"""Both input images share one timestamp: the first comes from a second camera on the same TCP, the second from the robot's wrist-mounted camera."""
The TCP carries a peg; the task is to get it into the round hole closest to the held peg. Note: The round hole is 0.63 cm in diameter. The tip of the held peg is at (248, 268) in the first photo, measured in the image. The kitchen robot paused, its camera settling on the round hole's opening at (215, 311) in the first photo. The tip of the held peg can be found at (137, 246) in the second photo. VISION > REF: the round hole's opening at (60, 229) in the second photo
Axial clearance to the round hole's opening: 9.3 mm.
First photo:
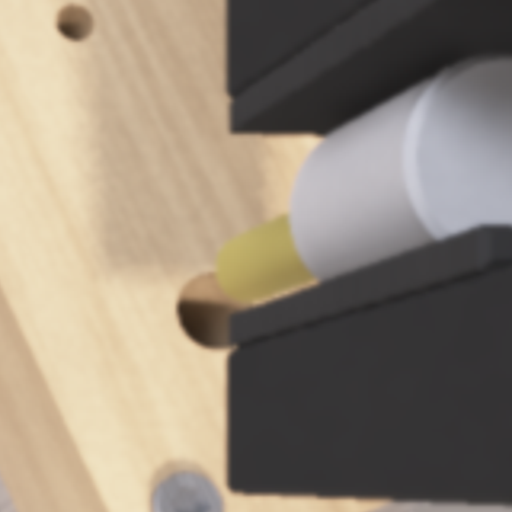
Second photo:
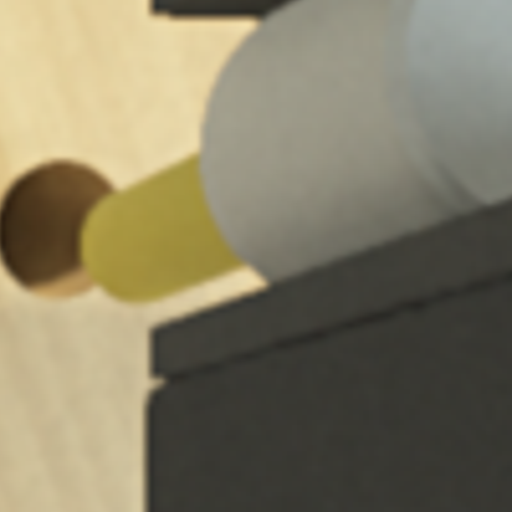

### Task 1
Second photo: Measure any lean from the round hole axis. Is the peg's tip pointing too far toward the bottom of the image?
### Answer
Yes
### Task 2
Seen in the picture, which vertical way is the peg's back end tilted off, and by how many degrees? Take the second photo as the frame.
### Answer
Up, 10°
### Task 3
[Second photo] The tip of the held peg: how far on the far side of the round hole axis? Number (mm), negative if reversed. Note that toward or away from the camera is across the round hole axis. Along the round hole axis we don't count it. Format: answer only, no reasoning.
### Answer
0.6
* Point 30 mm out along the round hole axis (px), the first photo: (365, 168)
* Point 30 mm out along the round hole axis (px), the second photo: (308, 259)
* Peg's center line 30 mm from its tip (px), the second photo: (427, 120)
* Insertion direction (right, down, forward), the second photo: [-0.14, -0.18, 0.97]
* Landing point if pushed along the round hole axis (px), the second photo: (71, 238)
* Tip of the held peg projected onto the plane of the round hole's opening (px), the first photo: (208, 306)
